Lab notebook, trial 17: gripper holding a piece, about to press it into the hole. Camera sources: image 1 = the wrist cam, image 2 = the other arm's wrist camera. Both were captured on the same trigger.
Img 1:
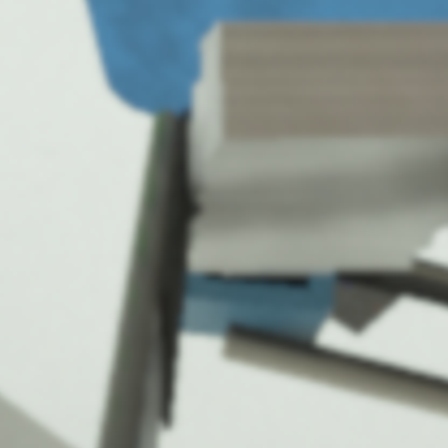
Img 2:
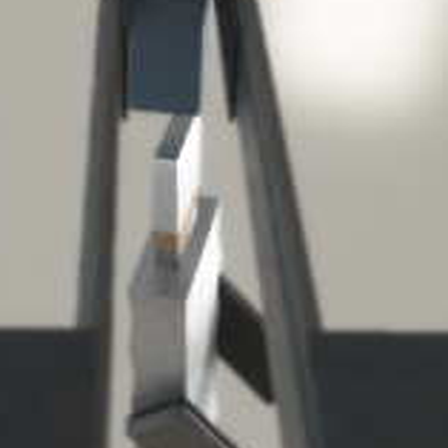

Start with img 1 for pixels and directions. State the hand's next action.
Tilt the piece's back end 3° left and 2° up in the image, pivoting on its tip. Roll it 7° clockwise, as seen from its back end. Shift the piece 2 mm left and 1 mm up in the image. Then push it straight in.
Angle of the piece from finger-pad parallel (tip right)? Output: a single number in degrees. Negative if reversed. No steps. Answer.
-5
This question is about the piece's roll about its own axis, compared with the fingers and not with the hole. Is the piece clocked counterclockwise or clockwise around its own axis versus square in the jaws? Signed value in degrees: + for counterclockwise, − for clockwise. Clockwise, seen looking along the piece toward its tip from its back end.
2
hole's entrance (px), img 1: (260, 265)
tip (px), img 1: (276, 258)
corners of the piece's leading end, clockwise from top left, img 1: (224, 243), (326, 242), (327, 273), (225, 274)
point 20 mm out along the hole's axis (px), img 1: (266, 233)
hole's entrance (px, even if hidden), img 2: (172, 74)
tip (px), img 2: (175, 135)
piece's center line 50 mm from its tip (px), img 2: (176, 355)
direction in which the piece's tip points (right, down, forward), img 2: [-0.02, -0.89, -0.46]
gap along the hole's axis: 11 mm
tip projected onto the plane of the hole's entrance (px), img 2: (177, 81)
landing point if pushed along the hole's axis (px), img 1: (272, 274)
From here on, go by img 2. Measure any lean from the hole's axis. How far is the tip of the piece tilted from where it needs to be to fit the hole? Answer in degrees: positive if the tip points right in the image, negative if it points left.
-2°
